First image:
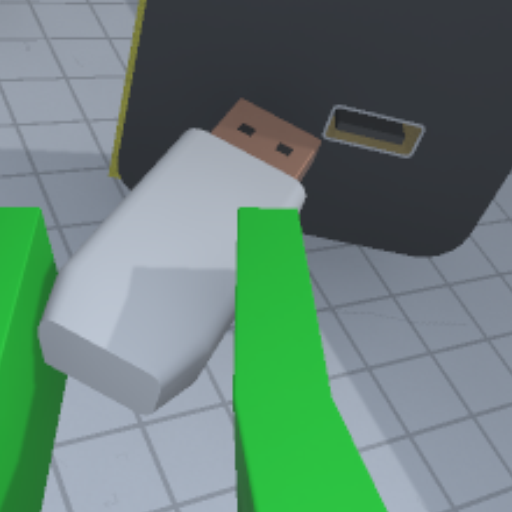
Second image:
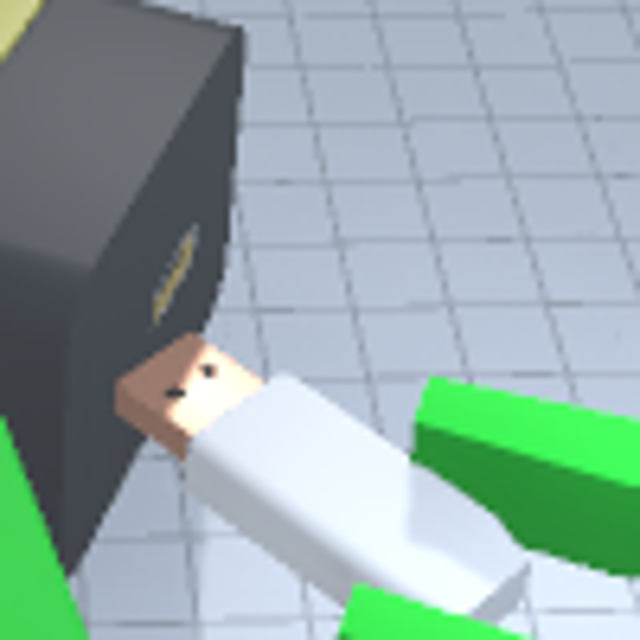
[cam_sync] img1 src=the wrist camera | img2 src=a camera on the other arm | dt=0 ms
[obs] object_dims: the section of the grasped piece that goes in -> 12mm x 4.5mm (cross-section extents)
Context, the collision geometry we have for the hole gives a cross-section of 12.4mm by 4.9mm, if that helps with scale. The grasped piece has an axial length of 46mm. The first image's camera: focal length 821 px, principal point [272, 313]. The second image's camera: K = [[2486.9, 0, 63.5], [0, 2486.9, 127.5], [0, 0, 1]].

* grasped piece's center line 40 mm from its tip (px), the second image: [442, 578]
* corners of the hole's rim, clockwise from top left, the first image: [336, 106], [423, 127], [408, 155], [324, 136]

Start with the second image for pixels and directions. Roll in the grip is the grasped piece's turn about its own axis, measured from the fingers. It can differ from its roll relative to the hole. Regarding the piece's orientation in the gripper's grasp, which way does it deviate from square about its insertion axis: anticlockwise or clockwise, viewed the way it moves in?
Clockwise

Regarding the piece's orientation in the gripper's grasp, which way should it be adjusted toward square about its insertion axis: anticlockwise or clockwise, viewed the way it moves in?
Anticlockwise

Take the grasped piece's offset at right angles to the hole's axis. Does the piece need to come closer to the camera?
No.

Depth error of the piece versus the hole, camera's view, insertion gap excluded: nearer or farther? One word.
nearer
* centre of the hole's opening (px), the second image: [173, 276]
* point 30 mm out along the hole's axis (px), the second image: [432, 352]

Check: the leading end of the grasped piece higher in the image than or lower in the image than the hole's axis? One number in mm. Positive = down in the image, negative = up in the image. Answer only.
11

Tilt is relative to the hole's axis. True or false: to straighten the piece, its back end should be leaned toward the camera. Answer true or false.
false
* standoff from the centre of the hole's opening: 2 mm
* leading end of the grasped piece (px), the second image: [151, 369]
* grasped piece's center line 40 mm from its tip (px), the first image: [128, 327]
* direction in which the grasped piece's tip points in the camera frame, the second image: [-0.71, -0.47, 0.53]
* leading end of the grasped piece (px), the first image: [276, 131]
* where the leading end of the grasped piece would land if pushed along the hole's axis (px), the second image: [130, 363]
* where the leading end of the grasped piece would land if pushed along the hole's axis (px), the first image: [276, 120]

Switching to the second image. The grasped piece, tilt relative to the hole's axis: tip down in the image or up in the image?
up

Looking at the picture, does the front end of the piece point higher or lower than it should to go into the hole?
higher
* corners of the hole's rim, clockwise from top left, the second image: [193, 226], [191, 258], [153, 327], [155, 294]
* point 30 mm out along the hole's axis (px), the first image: [398, 296]
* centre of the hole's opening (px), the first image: [373, 132]

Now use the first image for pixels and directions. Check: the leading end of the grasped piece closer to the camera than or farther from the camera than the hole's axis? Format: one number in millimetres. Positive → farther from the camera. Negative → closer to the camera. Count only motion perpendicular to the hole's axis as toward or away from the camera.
-3
